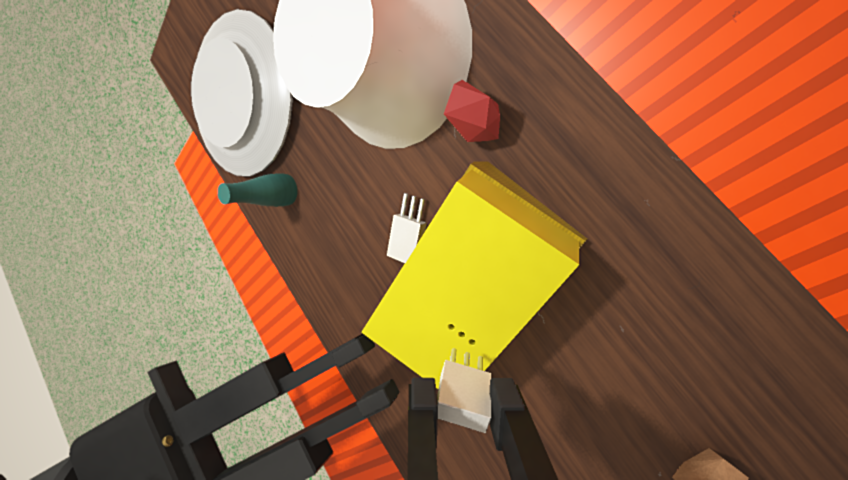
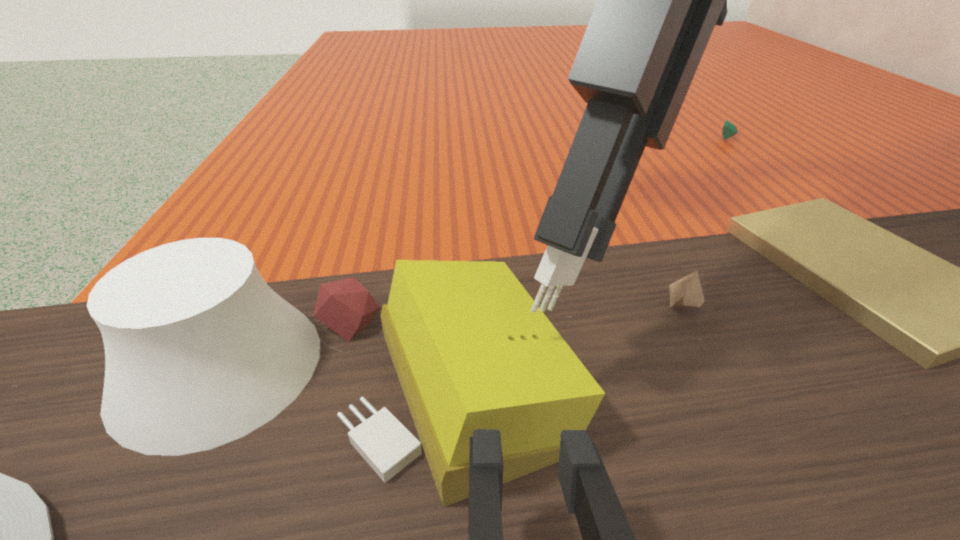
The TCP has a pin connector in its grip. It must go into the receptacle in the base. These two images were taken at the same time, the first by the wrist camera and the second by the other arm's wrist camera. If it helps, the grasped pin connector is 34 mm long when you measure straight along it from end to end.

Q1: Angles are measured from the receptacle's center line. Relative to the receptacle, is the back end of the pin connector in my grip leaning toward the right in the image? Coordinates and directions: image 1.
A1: Yes

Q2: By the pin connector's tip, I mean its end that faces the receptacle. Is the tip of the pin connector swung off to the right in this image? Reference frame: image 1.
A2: No.

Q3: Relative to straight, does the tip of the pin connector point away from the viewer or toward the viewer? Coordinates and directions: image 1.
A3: away

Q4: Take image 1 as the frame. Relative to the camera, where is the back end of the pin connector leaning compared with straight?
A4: Toward the camera

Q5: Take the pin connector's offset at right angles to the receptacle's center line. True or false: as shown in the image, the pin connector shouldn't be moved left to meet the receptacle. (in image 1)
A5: False

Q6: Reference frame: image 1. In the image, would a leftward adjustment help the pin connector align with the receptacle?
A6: Yes

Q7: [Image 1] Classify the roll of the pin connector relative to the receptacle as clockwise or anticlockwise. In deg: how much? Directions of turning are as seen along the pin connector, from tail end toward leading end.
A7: 17.3° anticlockwise

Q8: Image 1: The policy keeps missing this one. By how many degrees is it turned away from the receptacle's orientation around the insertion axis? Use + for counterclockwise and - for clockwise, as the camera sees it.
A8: 17.3°

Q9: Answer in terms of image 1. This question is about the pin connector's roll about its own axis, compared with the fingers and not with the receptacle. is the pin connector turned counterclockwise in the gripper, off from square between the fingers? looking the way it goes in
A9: no
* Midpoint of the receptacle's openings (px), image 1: (461, 334)
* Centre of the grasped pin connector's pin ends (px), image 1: (467, 354)
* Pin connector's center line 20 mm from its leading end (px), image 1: (464, 388)
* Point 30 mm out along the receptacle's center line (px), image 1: (440, 381)
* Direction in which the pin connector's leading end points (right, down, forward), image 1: [0.16, -0.31, 0.94]
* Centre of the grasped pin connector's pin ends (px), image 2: (541, 310)
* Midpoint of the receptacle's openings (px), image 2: (524, 337)
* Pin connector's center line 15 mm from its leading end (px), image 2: (557, 273)
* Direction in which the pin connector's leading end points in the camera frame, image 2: [-0.33, 0.89, 0.32]
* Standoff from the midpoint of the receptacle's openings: 10.8 mm
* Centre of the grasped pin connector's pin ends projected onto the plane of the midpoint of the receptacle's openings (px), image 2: (532, 333)
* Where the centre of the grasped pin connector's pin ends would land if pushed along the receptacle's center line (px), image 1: (473, 338)
